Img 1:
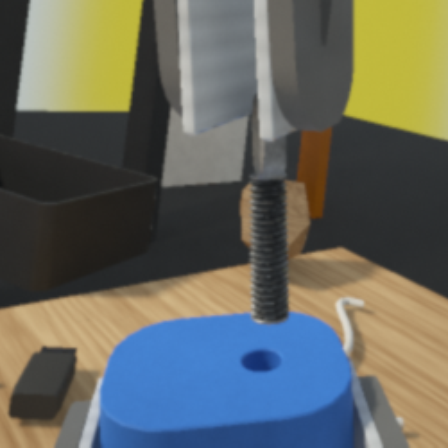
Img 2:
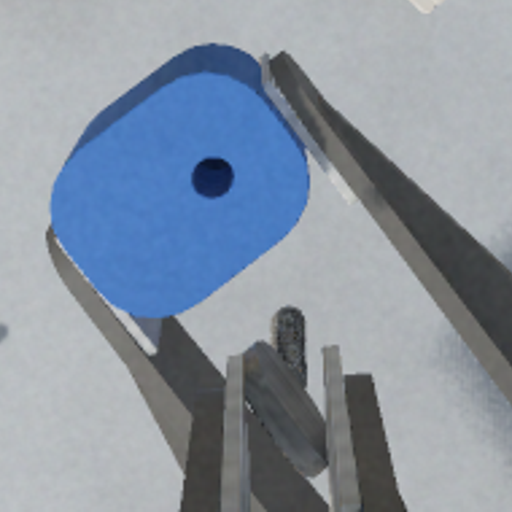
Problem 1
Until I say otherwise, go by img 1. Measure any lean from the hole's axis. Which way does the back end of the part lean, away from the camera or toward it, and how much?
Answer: Away from the camera, 6 degrees.
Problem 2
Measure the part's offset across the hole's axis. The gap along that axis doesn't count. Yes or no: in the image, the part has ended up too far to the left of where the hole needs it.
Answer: No
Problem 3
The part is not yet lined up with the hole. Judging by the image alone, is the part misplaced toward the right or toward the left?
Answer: Toward the right
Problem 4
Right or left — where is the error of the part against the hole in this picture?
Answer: Right
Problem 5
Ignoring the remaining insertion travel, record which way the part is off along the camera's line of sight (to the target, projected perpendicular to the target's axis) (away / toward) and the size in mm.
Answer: Toward, 15 mm
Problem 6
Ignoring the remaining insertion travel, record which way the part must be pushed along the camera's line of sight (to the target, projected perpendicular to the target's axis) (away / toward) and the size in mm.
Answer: Away, 15 mm
